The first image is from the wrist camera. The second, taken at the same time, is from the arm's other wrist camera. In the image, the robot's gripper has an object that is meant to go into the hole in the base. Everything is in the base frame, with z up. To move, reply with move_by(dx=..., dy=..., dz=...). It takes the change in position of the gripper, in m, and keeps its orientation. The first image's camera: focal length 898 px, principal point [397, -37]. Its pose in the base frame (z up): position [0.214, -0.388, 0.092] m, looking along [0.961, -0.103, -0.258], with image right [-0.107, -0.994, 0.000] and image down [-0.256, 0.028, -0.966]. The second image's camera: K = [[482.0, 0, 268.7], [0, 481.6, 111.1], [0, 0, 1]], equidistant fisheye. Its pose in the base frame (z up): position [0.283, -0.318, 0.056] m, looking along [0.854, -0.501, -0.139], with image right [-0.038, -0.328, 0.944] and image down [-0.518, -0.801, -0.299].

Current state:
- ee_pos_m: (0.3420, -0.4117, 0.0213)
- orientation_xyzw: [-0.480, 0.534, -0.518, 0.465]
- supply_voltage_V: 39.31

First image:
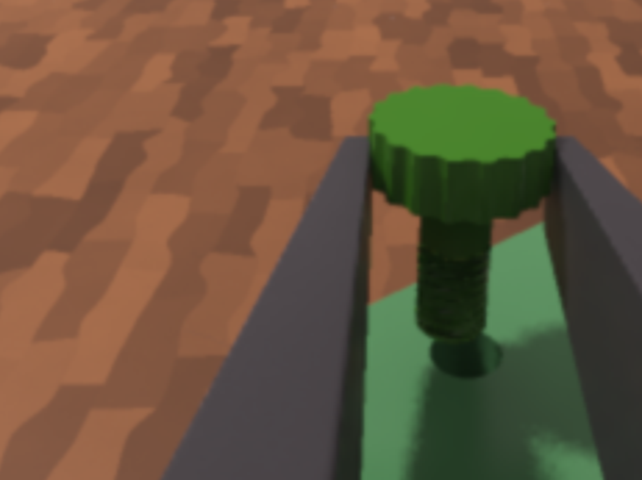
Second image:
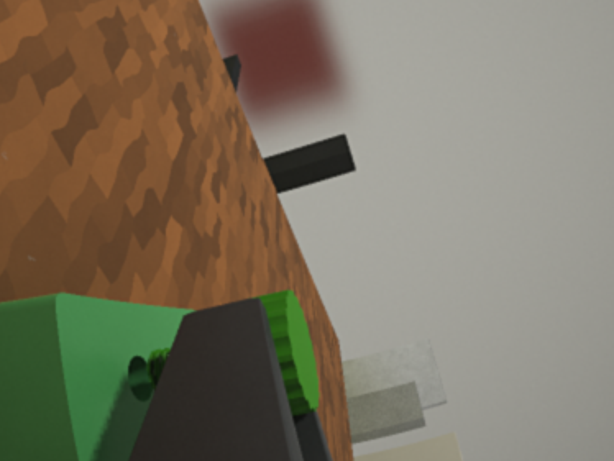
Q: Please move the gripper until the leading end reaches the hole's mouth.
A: move_by(dx=0.0005, dy=-0.0028, dz=-0.0066)
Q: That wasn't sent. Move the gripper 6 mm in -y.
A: move_by(dx=0.0000, dy=-0.0060, dz=0.0000)
